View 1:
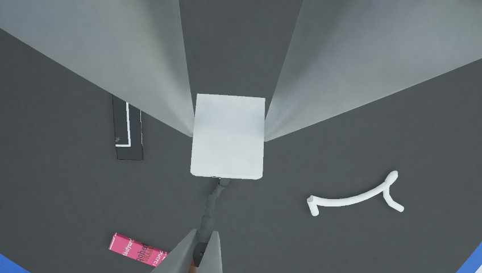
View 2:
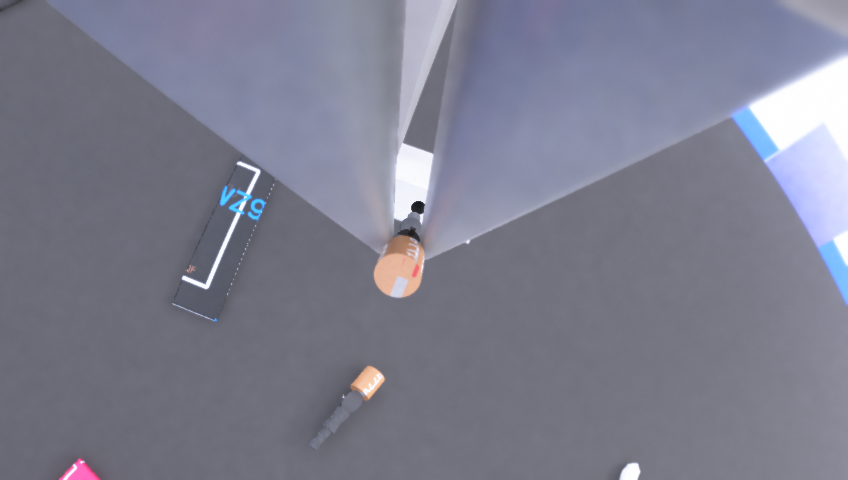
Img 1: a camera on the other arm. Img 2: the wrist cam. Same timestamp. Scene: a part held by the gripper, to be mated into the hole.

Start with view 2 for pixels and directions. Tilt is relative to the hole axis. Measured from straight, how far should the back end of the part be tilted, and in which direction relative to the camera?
10°, away from the camera
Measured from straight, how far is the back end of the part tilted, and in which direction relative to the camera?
10°, toward the camera
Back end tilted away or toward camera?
toward
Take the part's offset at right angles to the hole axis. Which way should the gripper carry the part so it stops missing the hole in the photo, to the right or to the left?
It should carry it to the right.
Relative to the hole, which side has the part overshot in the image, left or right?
Left
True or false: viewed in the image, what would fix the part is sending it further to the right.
True
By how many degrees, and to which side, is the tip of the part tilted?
4° to the right
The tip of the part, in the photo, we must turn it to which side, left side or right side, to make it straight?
left
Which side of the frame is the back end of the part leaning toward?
Left
